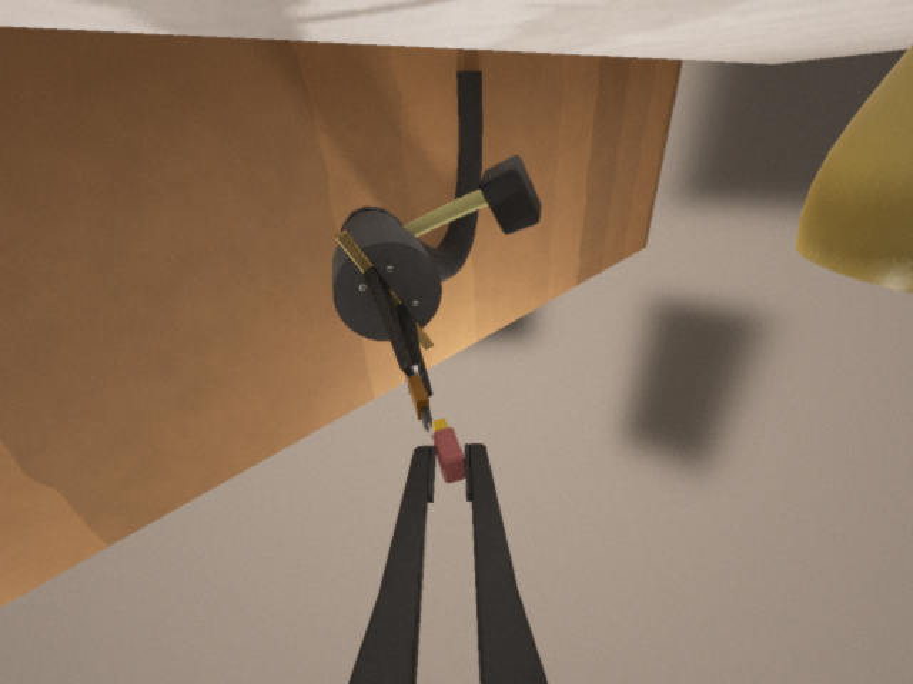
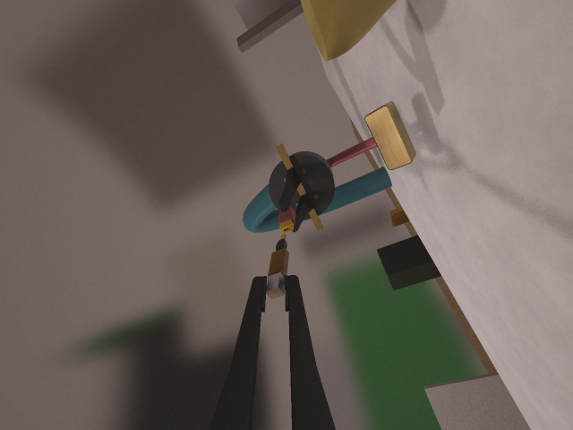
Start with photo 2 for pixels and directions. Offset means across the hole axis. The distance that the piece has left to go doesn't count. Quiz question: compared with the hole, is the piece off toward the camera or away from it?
Away from it

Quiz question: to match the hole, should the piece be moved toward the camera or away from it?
Toward it

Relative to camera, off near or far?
Far

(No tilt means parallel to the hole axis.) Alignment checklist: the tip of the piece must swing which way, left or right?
left

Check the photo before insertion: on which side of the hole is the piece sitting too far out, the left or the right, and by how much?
The left, 2 mm

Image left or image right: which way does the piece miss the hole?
Image left

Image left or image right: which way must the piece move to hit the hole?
Image right

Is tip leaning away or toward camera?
toward
